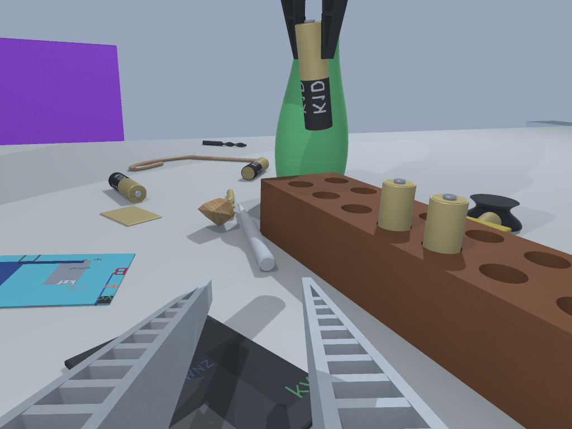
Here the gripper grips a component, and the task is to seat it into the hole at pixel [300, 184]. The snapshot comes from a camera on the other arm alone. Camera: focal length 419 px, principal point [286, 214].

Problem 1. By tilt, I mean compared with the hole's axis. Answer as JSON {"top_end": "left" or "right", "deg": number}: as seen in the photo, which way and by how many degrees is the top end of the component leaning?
{"top_end": "left", "deg": 8.6}

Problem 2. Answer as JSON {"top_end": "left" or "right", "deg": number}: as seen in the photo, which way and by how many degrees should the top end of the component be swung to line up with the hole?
{"top_end": "right", "deg": 8.6}

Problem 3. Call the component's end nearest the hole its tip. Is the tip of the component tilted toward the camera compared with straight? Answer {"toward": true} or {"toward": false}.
{"toward": false}

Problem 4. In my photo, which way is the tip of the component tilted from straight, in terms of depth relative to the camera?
Away from the camera

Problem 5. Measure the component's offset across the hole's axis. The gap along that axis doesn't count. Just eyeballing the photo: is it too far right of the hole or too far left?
It's too far right.

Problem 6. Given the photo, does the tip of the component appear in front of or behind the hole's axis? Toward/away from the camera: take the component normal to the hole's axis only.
In front

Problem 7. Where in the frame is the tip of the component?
[318, 127]

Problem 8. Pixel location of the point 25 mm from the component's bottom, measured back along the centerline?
[314, 77]

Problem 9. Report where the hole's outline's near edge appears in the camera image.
[300, 187]

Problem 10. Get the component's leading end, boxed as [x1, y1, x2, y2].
[305, 123, 332, 131]

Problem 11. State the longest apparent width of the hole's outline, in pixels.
26 px

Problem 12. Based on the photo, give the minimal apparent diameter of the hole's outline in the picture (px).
6 px

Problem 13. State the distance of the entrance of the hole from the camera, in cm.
25.5 cm

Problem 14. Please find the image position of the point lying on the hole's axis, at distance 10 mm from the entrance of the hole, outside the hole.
[301, 167]

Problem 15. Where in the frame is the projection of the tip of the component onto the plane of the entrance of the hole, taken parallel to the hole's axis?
[314, 195]

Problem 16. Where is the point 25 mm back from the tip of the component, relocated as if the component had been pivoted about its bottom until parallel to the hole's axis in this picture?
[322, 76]
